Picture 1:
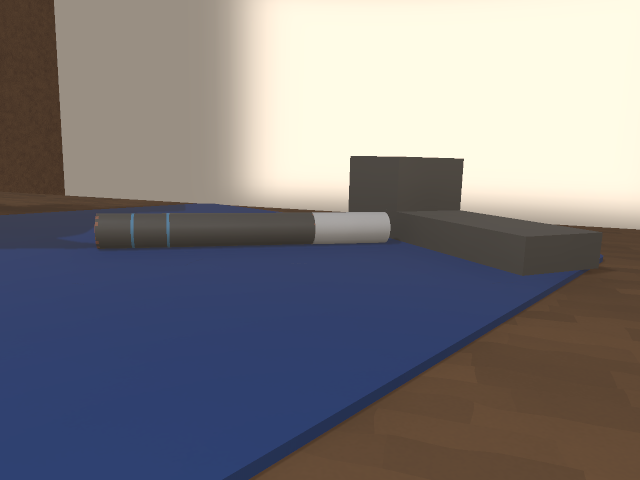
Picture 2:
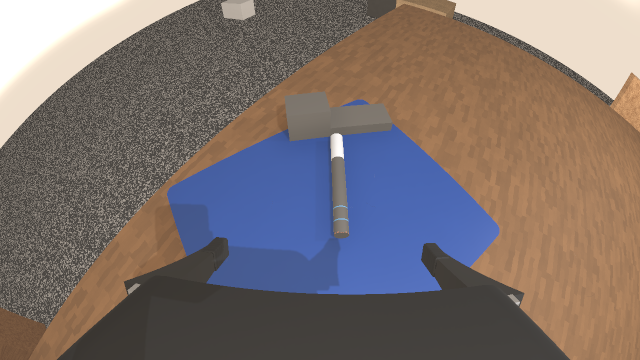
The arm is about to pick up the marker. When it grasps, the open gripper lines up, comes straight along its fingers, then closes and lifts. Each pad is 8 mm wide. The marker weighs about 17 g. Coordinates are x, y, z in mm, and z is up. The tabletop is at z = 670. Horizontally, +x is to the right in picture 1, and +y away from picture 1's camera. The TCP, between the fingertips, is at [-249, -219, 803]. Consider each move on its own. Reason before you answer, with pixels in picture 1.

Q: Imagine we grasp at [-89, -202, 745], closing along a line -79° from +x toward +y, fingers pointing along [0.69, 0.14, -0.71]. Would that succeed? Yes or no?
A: Open fingertips: [291, 100] and [329, 69]
Their height above the table: 75 mm
Way in: clear.
Between the pads: nothing. They close 80 mm to the side of it.
Answer: No

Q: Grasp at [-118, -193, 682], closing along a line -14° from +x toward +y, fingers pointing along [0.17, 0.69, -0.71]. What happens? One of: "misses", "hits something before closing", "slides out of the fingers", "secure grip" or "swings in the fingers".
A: Open fingertips: [157, 213] and [347, 224]
Their height above the table: 12 mm
Way in: clear.
The fingers overlap it by 9 mm from their tips.
They meet a corner or a slope.
That's too steep for friction to hold.
Answer: slides out of the fingers

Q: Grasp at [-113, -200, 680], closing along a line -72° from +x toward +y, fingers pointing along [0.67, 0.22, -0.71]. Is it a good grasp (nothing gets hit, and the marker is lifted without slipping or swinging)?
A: Open fingertips: [238, 214] and [278, 243]
Their height above the table: 10 mm
Way in: clear.
The fingers overlap it by 13 mm from their tips.
Width at the pads: 15 mm
Once gripped, the pads press on it head-on.
Weight: about 17 g
Center of mass: [253, 229]
The pads can hold that.
Answer: Yes

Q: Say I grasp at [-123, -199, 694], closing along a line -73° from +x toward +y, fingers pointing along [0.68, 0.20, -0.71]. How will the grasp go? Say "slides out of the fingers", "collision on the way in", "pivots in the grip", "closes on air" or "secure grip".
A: Open fingertips: [224, 190] and [252, 207]
Their height above the table: 24 mm
Way in: clear.
Between the pads: nothing. They close 7 mm to the side of it.
Answer: closes on air
